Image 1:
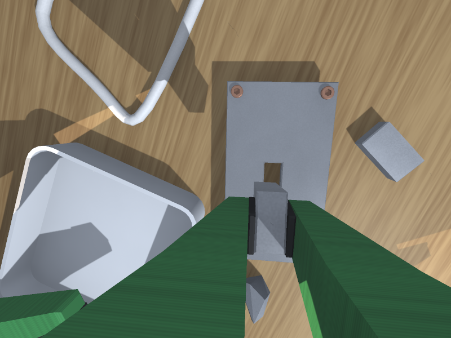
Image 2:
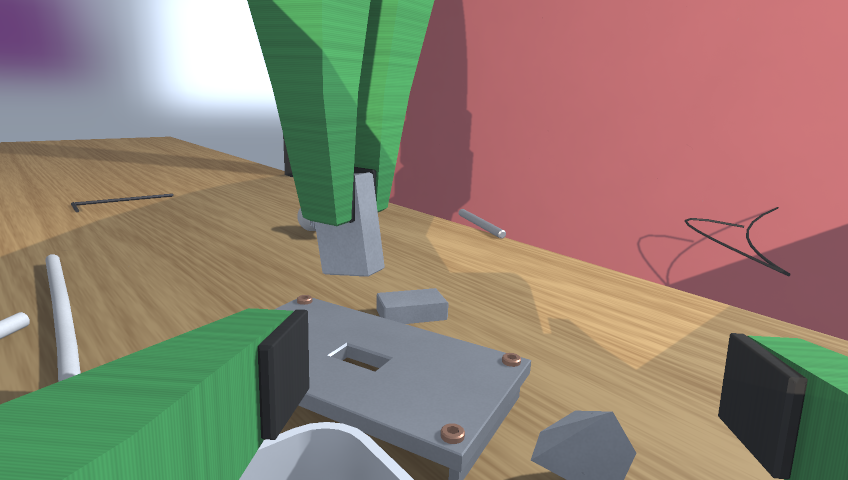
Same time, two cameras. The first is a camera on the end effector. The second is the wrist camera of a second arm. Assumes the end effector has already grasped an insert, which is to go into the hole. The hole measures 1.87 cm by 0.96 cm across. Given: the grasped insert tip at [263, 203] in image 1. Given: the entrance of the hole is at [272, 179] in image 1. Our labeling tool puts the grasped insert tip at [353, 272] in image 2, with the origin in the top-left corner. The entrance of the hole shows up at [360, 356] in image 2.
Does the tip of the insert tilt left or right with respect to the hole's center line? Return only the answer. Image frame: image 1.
left
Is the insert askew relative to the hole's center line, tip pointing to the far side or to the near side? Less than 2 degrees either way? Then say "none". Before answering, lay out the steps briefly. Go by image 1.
Tip at [263, 203]
30 mm back along its center line: [270, 223]
If it were straight, that would be at [269, 240]
The difference has a component of 15.6 px to the near side
At about 3.26 px/mm, that's 15.6 / 3.26 = 4.8 mm
Its back end leans asin(4.8 / 30) = 9° that way, so its tip points to the far side
=> far side
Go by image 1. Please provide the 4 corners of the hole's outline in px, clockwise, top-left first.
[264, 162], [282, 163], [279, 195], [262, 194]
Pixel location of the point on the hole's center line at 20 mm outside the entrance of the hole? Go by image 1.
[276, 189]
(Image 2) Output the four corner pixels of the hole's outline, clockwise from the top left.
[330, 354], [347, 343], [390, 357], [374, 370]
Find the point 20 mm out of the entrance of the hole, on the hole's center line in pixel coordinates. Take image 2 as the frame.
[360, 303]
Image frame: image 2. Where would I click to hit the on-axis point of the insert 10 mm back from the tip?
[349, 241]
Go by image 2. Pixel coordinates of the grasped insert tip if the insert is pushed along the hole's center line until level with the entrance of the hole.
[353, 366]
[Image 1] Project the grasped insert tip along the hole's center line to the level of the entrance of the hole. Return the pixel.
[260, 182]
